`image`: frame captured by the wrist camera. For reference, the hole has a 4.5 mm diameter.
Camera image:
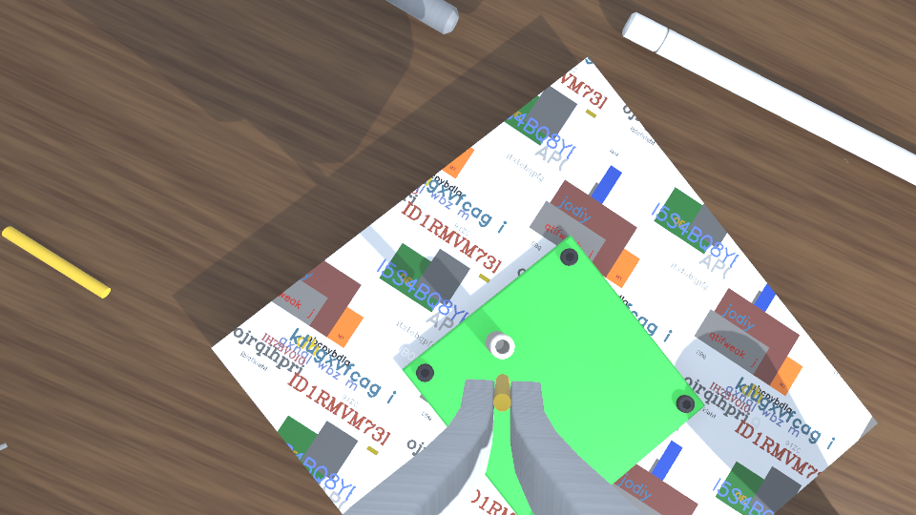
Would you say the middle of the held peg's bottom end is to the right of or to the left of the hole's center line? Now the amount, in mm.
Left, 0.6 mm
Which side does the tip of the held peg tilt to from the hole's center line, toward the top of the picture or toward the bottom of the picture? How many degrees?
Down, 1°
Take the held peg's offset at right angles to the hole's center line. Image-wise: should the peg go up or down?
Up
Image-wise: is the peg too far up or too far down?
Too far down
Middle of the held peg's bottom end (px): [502, 380]
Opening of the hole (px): [502, 346]
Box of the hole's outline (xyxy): [495, 339, 509, 353]
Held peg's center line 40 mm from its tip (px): [502, 402]
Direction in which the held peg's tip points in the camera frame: [0.08, 0.07, 0.99]
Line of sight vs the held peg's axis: 7°
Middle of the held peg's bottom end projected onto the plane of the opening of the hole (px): [500, 378]
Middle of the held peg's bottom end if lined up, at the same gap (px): [504, 348]
